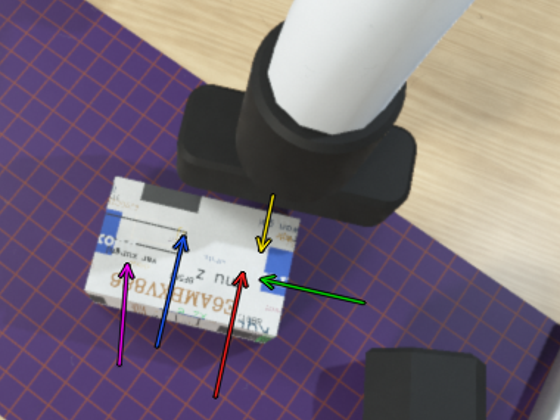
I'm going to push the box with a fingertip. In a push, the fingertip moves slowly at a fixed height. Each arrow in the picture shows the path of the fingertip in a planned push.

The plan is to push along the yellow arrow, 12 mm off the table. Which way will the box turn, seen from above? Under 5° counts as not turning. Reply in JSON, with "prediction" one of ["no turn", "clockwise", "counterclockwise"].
{"prediction": "clockwise"}

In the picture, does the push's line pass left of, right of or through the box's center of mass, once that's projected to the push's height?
Right of it

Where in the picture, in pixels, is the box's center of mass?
(192, 262)

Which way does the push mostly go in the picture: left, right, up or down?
down

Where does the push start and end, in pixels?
From (273, 195) to (261, 250)
